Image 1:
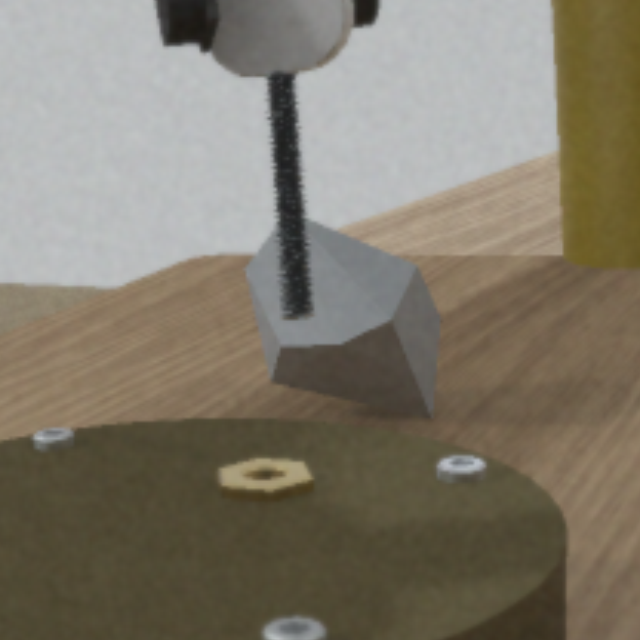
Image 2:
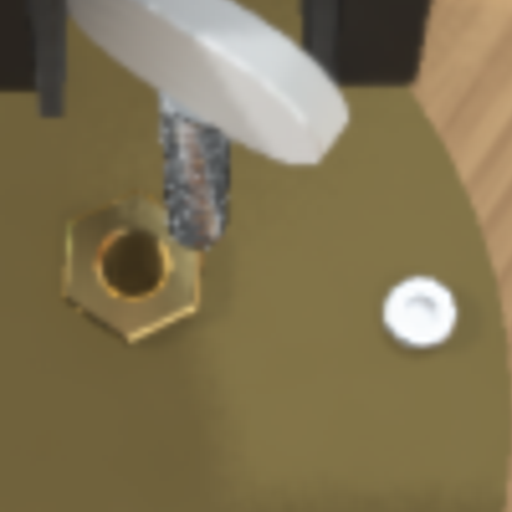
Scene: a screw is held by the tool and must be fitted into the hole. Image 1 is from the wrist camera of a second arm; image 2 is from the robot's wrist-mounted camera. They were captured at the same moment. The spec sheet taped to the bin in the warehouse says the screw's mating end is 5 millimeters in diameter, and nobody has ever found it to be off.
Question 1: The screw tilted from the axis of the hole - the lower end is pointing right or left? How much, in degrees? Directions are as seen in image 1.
Right, 1°
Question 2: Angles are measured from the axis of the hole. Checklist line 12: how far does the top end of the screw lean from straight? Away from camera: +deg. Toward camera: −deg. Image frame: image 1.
4°
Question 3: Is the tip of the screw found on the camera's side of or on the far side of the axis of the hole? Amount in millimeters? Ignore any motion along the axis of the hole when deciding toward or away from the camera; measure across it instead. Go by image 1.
Far side, 0.9 mm
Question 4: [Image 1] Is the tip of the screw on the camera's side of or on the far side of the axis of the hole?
Far side
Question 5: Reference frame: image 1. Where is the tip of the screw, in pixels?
[298, 317]
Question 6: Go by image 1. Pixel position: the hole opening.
[264, 472]
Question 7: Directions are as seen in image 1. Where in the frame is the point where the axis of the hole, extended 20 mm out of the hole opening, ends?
[257, 330]
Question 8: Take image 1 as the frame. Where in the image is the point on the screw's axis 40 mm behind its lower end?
[276, 10]
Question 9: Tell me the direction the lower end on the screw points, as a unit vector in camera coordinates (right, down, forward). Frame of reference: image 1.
[0.10, 0.97, 0.20]
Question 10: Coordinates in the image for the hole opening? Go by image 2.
[133, 264]
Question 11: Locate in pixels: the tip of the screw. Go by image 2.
[196, 222]
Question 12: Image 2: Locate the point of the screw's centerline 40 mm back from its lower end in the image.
[197, 45]
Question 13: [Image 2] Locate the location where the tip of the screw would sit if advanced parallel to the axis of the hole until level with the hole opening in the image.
[193, 265]
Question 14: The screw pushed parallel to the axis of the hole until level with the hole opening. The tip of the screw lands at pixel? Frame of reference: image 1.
[304, 468]
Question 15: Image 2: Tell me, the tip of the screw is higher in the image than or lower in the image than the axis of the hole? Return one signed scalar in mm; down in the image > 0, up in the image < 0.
0.2
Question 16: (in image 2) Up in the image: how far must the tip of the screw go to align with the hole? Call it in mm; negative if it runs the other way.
0.2
